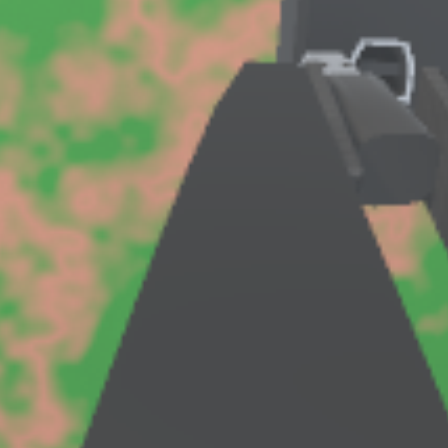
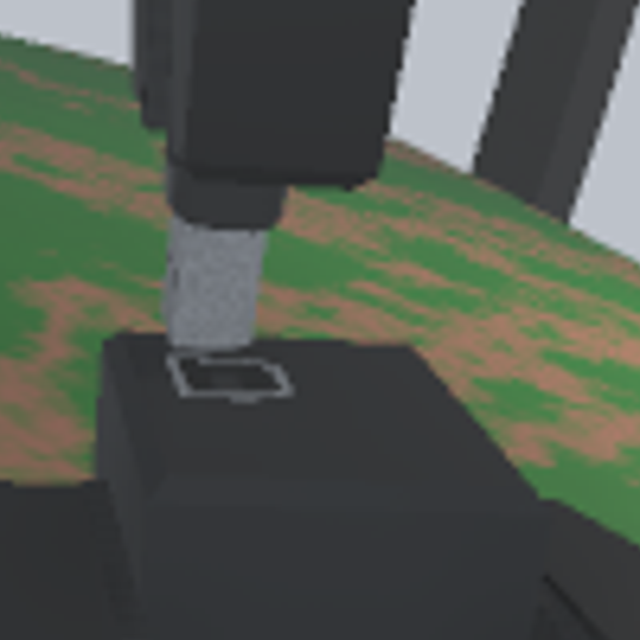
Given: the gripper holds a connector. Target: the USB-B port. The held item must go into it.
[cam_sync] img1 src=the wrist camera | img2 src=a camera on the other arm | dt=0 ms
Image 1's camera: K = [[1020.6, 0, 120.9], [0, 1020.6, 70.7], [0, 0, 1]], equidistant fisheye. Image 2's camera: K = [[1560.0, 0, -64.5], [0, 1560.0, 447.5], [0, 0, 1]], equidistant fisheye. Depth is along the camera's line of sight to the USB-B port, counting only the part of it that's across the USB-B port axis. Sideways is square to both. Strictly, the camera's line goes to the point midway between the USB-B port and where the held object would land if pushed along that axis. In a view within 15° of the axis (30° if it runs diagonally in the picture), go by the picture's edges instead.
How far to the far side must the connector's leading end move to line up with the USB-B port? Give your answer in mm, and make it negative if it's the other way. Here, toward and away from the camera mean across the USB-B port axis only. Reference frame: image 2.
-9.2

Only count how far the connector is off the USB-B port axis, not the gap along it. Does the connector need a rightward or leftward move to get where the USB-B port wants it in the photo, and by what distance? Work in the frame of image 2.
Rightward, 2.5 mm

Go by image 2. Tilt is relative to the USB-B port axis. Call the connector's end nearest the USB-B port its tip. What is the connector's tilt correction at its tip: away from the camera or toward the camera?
The tip needs 7.9° toward the camera.

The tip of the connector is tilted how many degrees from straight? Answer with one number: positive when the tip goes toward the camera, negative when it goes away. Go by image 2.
-7.9°
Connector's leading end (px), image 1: (320, 74)
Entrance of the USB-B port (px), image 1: (380, 70)
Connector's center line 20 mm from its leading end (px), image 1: (362, 127)
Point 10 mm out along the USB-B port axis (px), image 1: (394, 95)
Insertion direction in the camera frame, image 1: [0.04, -0.36, 0.93]
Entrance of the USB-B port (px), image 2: (230, 377)
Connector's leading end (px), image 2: (205, 331)
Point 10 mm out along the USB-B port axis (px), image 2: (241, 262)
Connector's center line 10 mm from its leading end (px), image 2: (218, 227)
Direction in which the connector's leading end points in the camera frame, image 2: [-0.04, 0.87, 0.50]
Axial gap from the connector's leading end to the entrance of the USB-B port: 1.1 mm
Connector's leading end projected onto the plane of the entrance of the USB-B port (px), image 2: (204, 342)
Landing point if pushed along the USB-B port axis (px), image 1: (319, 72)

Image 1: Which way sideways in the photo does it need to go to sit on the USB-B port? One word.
right

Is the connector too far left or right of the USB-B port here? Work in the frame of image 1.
left
